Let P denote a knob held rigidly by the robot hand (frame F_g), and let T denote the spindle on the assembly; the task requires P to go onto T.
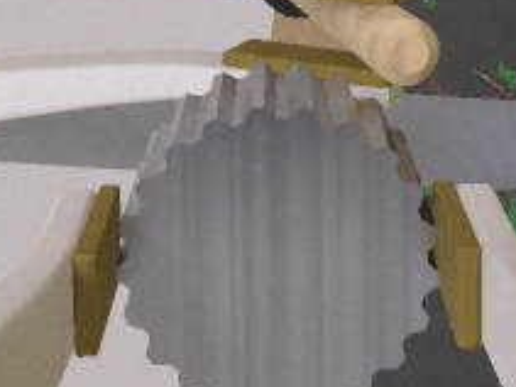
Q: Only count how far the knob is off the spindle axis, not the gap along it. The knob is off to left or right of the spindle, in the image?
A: Left
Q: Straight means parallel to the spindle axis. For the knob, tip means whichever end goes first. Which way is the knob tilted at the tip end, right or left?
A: Right
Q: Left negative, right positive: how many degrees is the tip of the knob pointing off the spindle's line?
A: 10°
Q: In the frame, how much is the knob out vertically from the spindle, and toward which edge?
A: 14.9 mm, toward the bottom edge
